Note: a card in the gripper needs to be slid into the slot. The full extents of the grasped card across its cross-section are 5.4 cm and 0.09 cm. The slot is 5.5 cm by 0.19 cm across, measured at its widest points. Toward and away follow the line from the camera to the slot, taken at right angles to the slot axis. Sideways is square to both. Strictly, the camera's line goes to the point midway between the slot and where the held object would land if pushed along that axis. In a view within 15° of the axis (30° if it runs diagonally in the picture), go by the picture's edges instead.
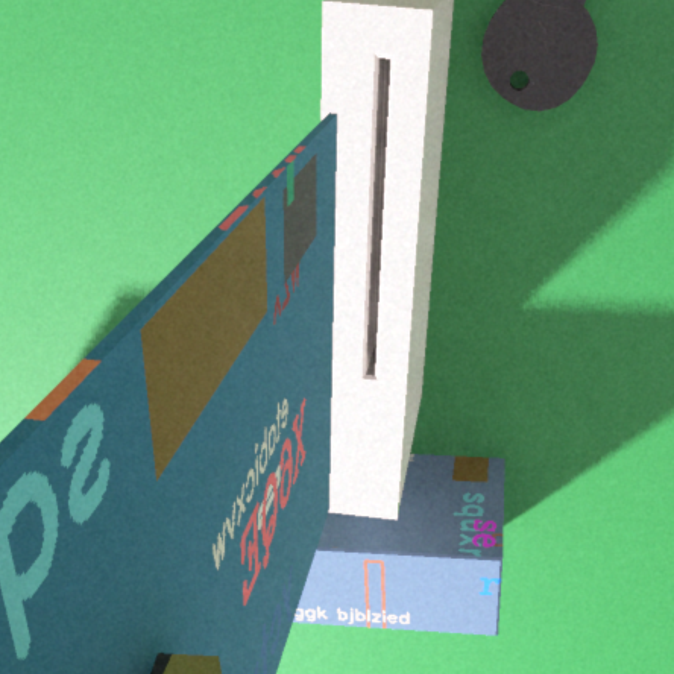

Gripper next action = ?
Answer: It's lined up and straight, so guide it straight in.
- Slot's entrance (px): (376, 233)
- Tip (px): (330, 335)
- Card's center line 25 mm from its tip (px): (285, 431)
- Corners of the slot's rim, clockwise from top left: (378, 61), (390, 62), (375, 374), (365, 373)
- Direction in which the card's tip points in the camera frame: [0.10, -0.52, 0.85]
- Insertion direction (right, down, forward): [0.10, -0.52, 0.85]
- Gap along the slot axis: 44 mm
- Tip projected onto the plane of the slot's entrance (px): (376, 231)
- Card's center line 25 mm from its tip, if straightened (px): (286, 431)
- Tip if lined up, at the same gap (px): (330, 337)
